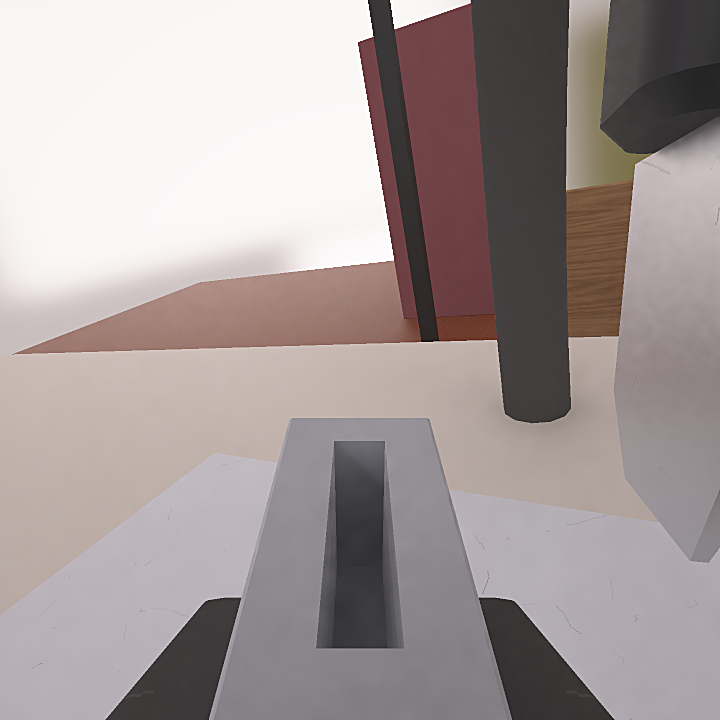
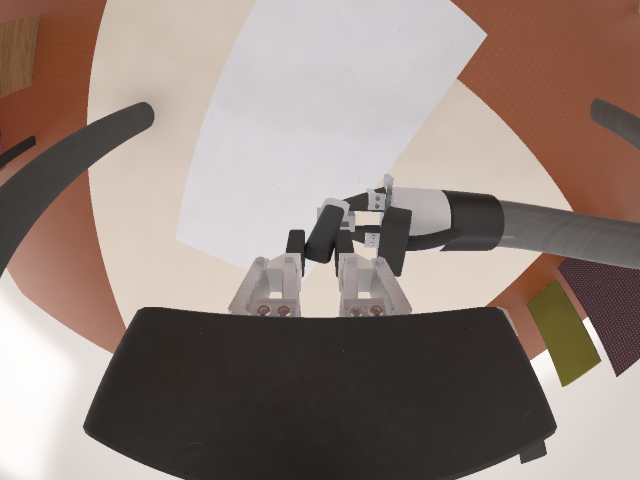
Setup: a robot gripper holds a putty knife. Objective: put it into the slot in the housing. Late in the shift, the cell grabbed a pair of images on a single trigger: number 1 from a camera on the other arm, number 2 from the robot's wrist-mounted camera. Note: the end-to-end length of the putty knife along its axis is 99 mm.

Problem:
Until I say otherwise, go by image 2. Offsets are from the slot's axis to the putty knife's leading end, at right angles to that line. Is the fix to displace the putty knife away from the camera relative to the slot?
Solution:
Yes
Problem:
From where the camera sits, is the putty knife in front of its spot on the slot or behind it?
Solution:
in front
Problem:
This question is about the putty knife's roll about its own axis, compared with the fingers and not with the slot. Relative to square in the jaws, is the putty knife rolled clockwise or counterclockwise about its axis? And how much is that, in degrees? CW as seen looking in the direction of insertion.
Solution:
clockwise, 11.1°
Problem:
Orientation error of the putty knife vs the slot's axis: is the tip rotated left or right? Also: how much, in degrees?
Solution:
right, 11.0°
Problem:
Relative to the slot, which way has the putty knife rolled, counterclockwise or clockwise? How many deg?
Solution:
clockwise, 11.1°
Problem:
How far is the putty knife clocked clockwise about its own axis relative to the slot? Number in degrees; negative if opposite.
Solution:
11.1
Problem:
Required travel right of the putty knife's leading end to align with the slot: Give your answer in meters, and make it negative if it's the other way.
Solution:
-0.006
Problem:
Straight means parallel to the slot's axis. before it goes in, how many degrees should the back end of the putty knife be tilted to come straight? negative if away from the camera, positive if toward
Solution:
-2.1°
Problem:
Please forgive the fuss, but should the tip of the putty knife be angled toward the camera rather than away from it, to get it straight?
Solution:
Yes
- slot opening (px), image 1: (359, 516)
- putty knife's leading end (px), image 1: (659, 513)
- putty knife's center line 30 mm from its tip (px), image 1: (704, 137)
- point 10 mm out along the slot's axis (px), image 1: (359, 416)
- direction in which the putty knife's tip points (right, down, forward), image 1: [0.00, 0.98, 0.18]
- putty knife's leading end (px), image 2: (338, 200)
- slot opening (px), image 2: (336, 224)
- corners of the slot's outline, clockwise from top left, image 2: (323, 221), (349, 221), (349, 226), (323, 226)
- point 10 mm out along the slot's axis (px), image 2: (336, 228)
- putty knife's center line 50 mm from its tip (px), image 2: (330, 221)
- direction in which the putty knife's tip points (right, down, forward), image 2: [0.19, -0.46, 0.87]
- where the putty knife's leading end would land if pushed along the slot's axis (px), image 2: (338, 199)
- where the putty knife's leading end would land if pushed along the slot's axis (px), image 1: (655, 527)
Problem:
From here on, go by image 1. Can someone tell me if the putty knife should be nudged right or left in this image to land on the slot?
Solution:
It should be nudged left.
